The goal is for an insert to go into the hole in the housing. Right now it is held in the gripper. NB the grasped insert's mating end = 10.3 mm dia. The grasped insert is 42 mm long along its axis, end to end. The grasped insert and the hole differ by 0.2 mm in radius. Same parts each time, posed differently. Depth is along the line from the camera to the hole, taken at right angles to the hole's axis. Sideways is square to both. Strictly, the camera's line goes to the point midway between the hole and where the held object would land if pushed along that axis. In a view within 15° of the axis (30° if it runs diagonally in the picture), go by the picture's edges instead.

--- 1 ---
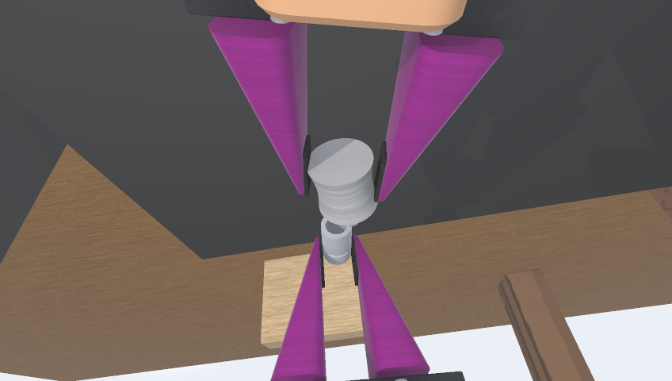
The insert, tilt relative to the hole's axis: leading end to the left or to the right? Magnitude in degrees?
right, 8°

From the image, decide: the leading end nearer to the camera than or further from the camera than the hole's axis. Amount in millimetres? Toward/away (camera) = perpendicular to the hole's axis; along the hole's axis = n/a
nearer, 0.2 mm

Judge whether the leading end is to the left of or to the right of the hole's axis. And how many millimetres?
right, 8.2 mm

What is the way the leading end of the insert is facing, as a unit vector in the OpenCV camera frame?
[0.16, 0.66, 0.74]

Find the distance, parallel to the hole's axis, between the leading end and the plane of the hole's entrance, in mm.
3.3 mm

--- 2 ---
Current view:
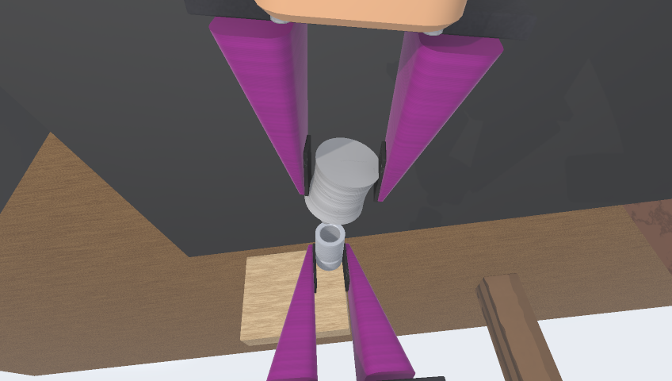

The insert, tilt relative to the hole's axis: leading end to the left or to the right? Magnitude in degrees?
left, 11°

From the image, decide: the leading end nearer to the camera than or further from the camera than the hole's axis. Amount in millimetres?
nearer, 0.1 mm

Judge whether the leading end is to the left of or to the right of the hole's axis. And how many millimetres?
left, 2.2 mm

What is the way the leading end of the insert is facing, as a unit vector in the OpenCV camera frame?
[-0.24, 0.62, 0.75]

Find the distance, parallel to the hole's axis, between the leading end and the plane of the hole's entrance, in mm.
12.8 mm

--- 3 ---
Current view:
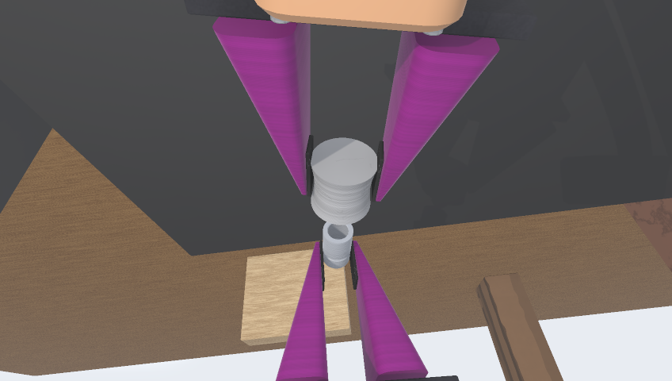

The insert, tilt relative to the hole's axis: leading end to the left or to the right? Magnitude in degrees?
0°

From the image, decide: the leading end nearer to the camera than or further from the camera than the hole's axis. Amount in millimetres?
nearer, 0.1 mm

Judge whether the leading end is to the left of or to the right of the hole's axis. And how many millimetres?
left, 0.1 mm

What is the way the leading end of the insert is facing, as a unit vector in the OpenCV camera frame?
[-0.05, 0.65, 0.75]

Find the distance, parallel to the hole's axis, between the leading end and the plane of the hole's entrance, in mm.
8.5 mm

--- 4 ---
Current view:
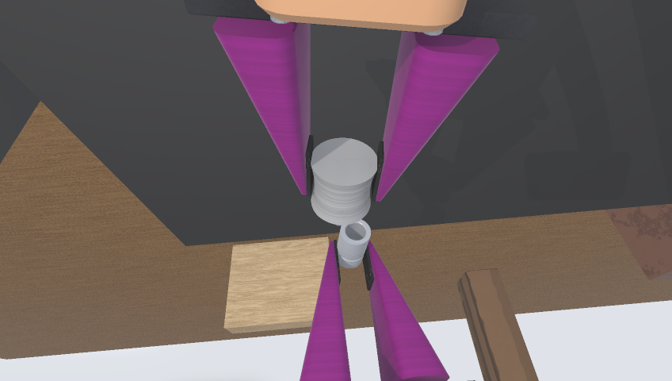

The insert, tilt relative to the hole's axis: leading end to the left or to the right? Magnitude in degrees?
right, 4°

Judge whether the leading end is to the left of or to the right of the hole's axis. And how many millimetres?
left, 9.4 mm

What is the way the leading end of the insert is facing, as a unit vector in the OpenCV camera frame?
[-0.04, 0.65, 0.76]

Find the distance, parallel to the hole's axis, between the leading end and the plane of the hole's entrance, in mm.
6.1 mm

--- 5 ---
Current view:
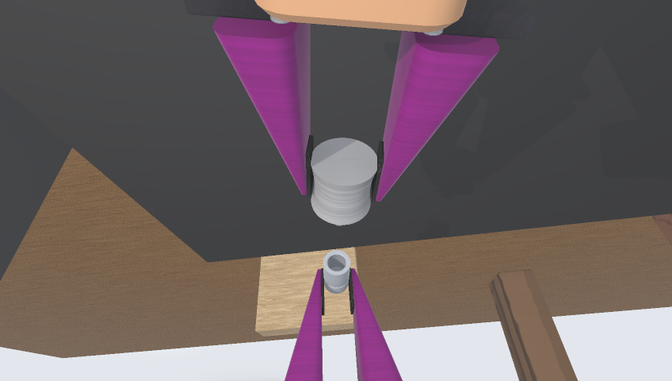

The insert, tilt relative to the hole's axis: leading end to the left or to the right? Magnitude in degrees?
left, 2°

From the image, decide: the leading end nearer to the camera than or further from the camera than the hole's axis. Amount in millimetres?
further, 4.0 mm

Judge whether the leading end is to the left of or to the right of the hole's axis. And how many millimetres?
right, 0.4 mm

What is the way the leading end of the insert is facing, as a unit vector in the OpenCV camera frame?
[-0.04, 0.65, 0.76]

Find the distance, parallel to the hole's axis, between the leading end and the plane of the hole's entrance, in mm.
37.1 mm

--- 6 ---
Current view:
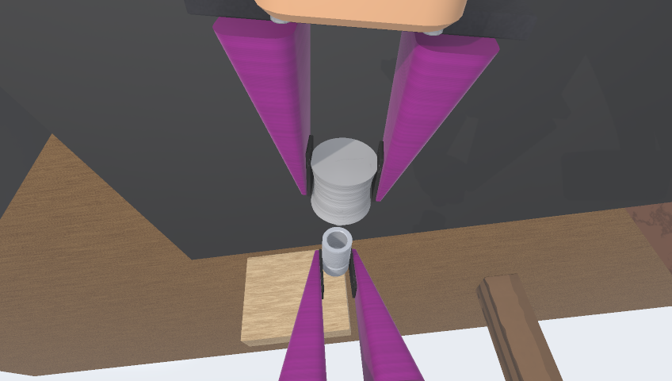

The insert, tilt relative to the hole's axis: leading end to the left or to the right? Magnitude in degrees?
0°

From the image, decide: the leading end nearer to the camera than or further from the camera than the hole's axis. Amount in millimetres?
further, 2.4 mm

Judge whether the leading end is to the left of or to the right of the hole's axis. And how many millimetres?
right, 0.1 mm

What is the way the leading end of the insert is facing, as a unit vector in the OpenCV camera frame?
[-0.04, 0.65, 0.76]

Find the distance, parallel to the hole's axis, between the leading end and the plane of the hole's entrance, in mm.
13.6 mm

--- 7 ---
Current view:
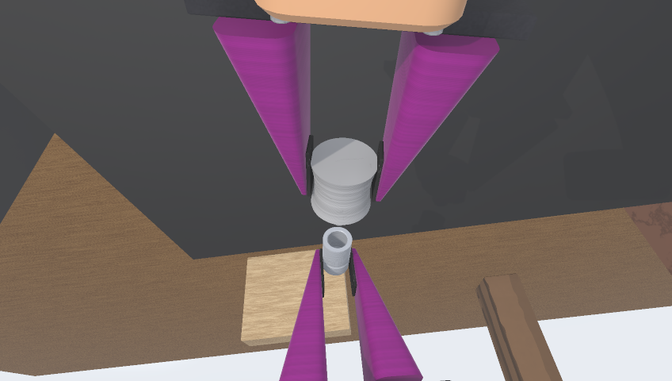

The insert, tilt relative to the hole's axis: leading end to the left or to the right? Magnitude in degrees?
0°

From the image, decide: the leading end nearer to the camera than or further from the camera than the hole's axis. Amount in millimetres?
0.0 mm

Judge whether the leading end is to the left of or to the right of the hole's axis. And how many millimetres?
0.0 mm

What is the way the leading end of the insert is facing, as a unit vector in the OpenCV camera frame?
[-0.04, 0.65, 0.76]

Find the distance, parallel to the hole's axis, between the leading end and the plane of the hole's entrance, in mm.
16.9 mm

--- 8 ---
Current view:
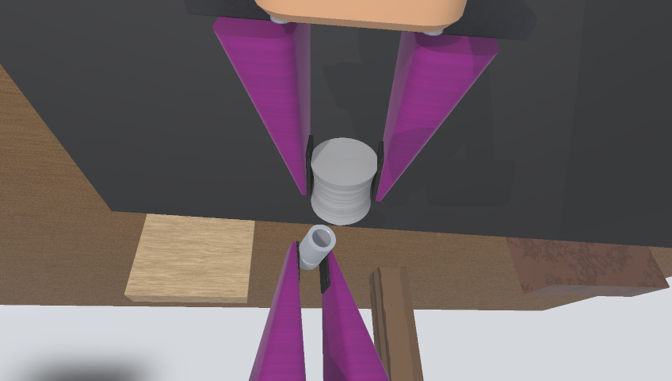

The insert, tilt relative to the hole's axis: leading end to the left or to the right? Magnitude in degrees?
right, 19°

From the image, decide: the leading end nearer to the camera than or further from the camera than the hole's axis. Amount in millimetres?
further, 2.3 mm

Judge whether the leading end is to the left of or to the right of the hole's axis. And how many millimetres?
right, 1.7 mm

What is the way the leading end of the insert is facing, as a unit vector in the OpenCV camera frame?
[-0.04, 0.65, 0.76]

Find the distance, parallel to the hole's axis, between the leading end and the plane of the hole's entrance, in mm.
18.0 mm
